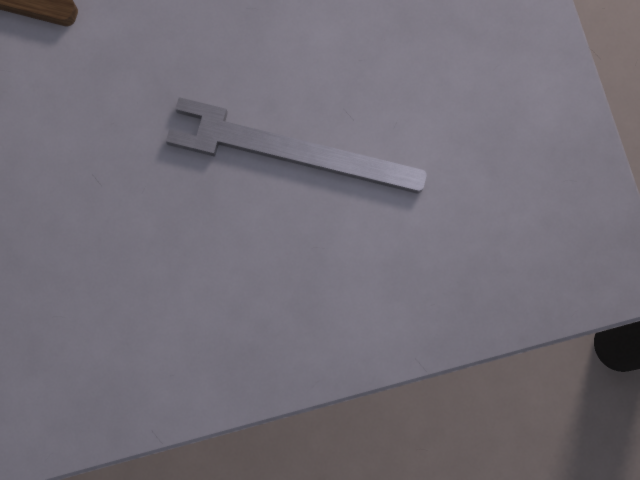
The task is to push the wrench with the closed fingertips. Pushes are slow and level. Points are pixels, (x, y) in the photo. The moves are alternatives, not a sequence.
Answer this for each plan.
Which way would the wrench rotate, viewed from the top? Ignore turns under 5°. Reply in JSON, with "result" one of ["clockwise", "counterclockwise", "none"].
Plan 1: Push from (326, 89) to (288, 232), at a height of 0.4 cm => {"result": "clockwise"}
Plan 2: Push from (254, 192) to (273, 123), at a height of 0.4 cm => {"result": "clockwise"}
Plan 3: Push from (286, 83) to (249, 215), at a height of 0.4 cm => {"result": "counterclockwise"}
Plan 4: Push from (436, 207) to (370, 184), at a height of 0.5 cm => {"result": "none"}
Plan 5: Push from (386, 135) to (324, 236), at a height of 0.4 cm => {"result": "clockwise"}
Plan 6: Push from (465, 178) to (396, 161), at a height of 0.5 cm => {"result": "none"}
